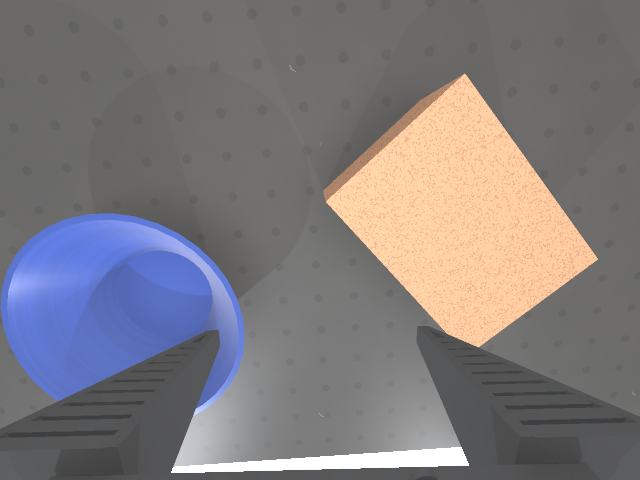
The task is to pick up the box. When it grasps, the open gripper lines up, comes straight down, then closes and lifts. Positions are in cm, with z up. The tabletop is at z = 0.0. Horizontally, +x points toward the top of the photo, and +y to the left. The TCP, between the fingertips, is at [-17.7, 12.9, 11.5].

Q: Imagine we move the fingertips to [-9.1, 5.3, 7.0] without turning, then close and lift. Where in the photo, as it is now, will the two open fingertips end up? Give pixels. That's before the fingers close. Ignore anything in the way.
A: [406, 105] and [568, 103]

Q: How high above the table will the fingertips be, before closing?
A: 7.0 cm

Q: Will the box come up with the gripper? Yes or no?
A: No

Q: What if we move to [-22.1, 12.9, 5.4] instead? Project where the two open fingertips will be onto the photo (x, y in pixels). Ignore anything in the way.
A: [257, 347] and [377, 344]

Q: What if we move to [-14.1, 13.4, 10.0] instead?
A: [208, 233] and [397, 230]
